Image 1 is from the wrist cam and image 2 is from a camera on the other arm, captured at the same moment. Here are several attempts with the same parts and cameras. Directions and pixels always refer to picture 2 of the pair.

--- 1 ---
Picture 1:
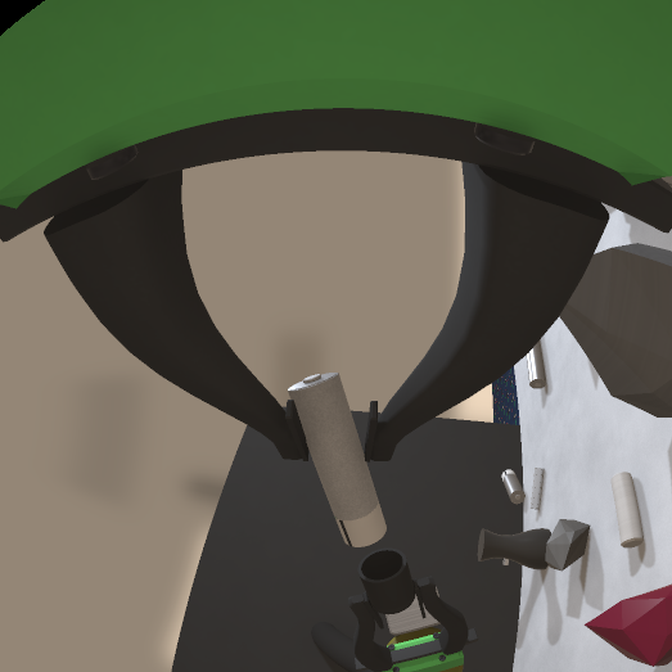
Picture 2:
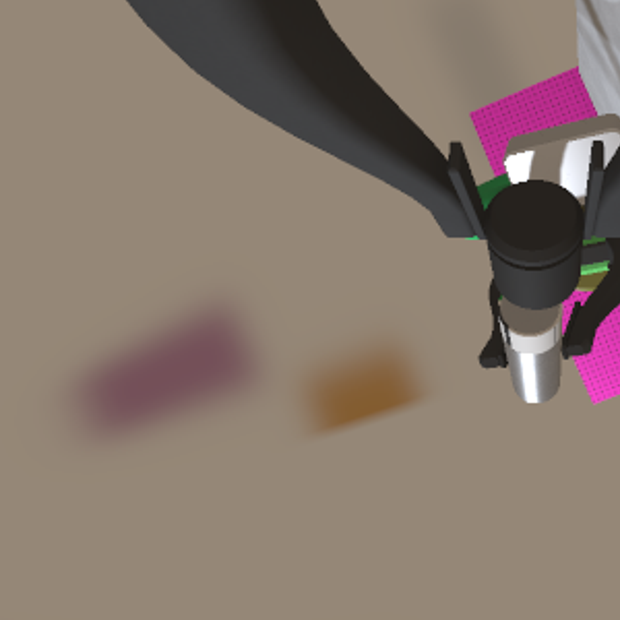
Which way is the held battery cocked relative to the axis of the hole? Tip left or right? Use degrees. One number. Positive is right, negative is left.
0
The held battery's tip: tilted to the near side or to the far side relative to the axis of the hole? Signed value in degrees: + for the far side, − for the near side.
0
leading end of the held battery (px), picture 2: (529, 306)

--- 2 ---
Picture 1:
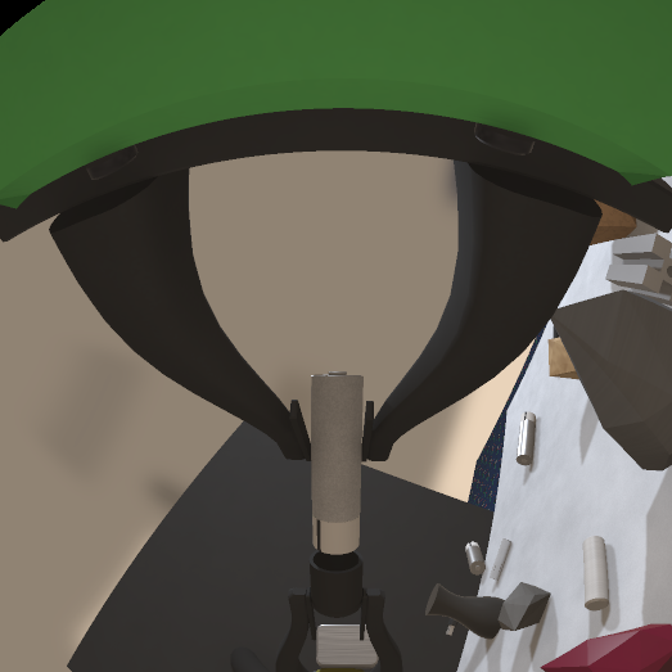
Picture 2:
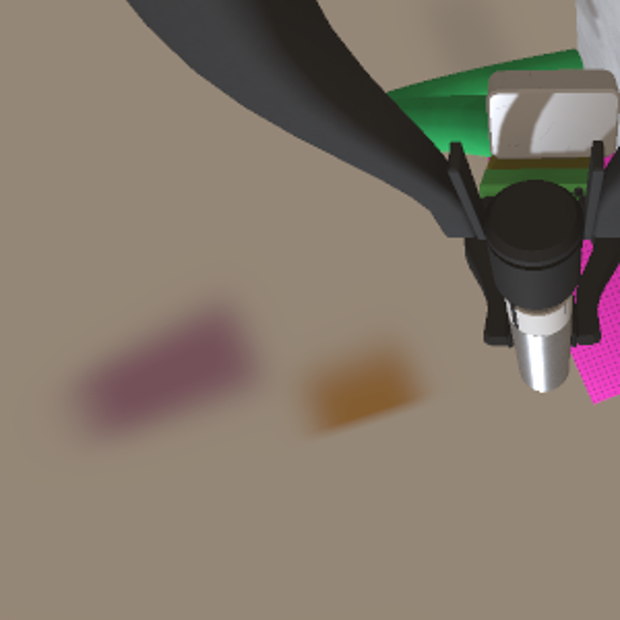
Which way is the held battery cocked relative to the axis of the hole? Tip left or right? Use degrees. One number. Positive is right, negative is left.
0
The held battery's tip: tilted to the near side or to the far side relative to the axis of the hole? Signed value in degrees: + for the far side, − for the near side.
0
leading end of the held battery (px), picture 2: (538, 284)

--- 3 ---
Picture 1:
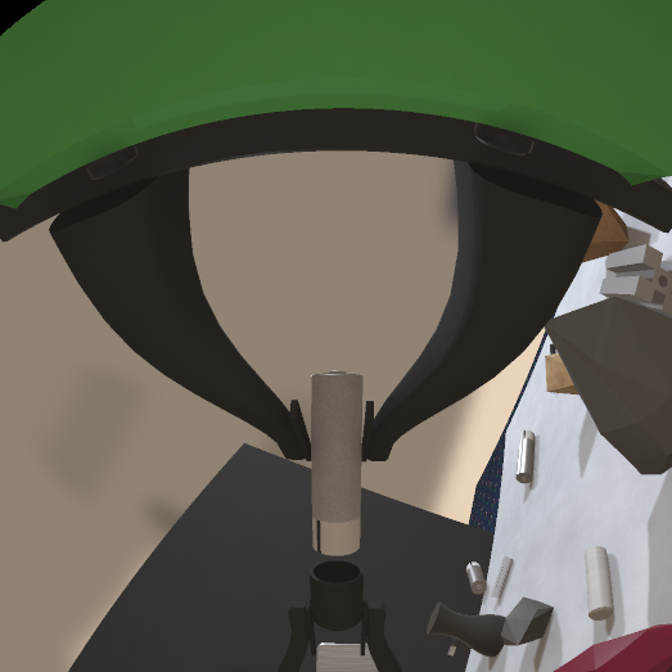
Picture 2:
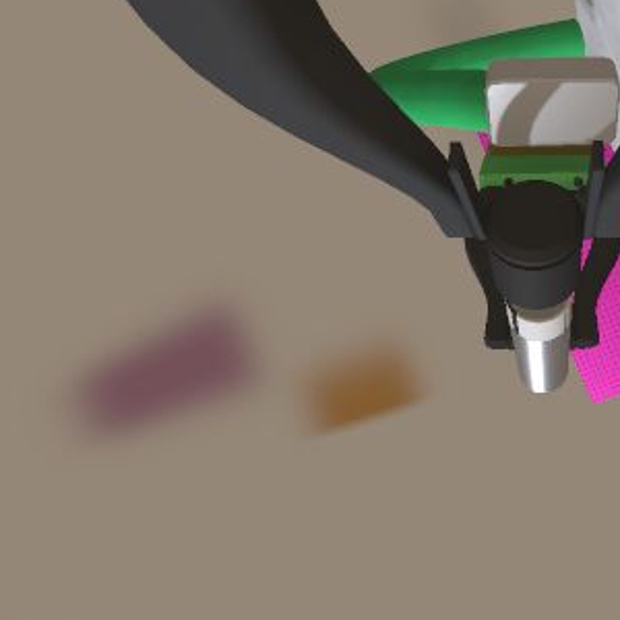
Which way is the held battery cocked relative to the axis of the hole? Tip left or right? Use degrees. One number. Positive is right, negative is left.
0
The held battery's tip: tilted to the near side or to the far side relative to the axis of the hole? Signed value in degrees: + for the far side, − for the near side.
-1
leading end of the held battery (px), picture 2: (538, 291)

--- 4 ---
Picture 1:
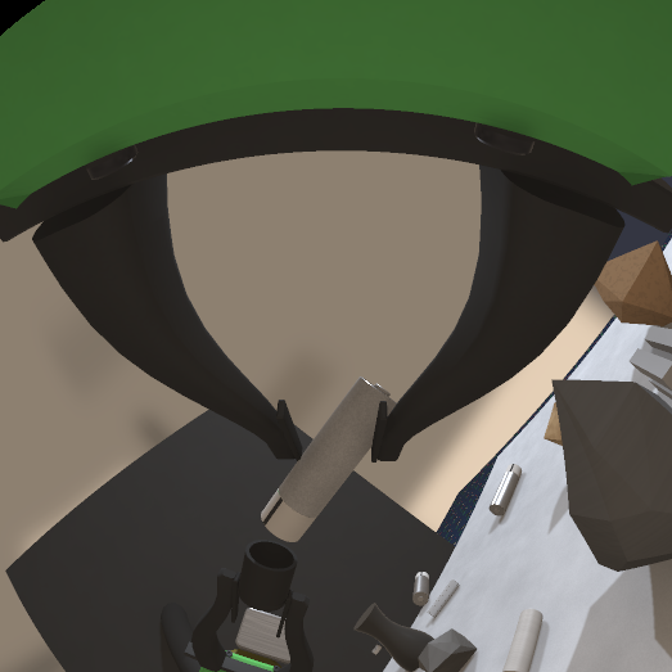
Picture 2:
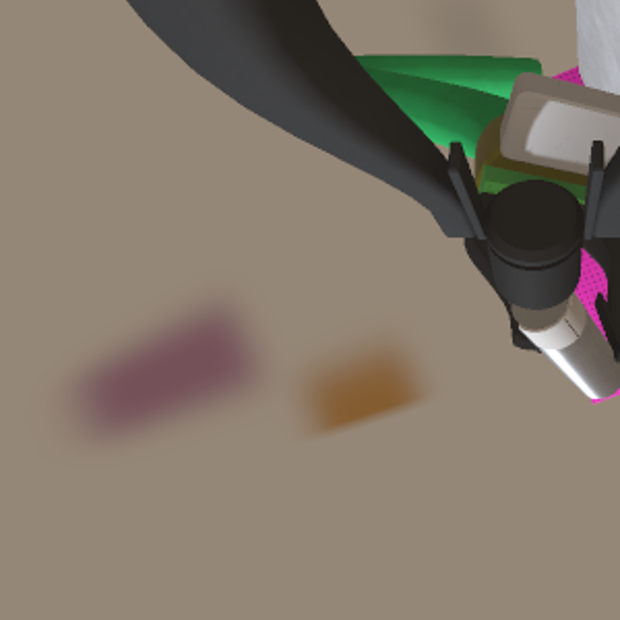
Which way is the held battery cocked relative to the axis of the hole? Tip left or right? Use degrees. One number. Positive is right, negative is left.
-19
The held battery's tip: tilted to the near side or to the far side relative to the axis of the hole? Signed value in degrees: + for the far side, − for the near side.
2
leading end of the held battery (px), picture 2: (539, 300)
